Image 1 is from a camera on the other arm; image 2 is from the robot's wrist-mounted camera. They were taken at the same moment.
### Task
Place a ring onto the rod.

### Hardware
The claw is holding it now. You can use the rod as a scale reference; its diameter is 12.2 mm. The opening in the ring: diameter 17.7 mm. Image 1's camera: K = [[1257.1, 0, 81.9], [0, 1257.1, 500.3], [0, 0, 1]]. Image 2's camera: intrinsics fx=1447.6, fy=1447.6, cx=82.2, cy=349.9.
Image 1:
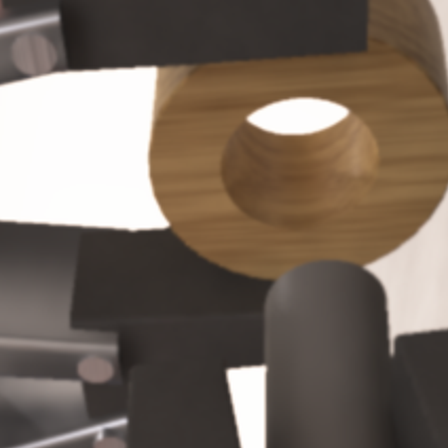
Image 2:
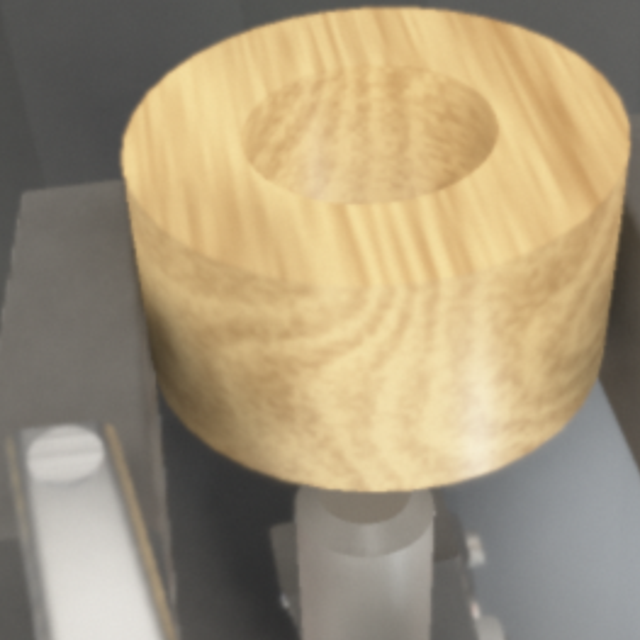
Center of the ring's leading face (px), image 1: [299, 167]
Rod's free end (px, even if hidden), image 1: [325, 292]
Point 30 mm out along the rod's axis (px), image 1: [320, 117]
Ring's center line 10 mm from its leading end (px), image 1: [298, 114]
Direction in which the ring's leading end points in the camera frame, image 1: [-0.10, 0.78, -0.61]
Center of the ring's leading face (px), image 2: [369, 332]
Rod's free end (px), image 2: [363, 489]
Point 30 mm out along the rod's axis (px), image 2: [360, 216]
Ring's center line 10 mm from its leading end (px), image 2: [368, 229]
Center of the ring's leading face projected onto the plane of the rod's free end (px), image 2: [371, 510]
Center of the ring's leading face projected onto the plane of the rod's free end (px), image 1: [300, 291]
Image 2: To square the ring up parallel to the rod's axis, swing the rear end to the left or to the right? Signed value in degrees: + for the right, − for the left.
0
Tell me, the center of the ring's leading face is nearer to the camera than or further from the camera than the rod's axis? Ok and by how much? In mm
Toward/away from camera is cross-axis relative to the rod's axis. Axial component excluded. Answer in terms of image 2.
2.4 mm nearer
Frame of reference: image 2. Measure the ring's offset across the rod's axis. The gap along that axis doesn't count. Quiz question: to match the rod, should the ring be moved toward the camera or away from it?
Away from it
